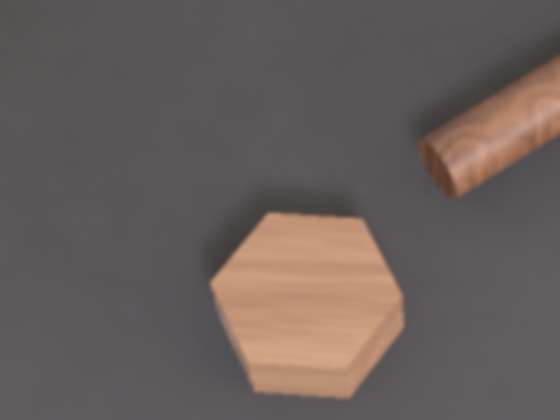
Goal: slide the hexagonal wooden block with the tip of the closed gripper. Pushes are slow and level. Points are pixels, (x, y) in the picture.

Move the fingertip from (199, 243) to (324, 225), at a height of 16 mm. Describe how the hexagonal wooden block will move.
It slides, and turns clockwise by about 35° (seen from above).
